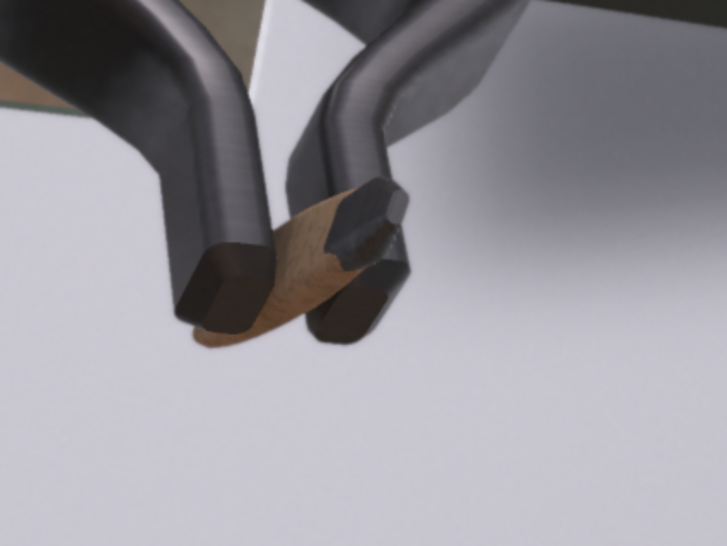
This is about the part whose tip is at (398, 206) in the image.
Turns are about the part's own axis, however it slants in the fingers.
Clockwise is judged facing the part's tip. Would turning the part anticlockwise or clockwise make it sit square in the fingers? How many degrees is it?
Anticlockwise, 18°
